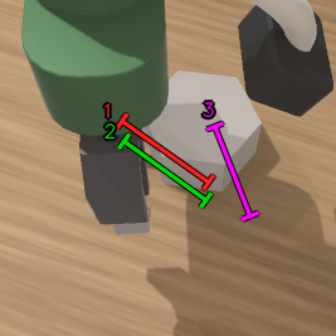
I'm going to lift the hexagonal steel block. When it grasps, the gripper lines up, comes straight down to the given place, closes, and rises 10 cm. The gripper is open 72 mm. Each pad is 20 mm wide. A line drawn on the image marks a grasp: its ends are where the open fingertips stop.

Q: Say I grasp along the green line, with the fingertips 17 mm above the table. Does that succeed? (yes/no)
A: no
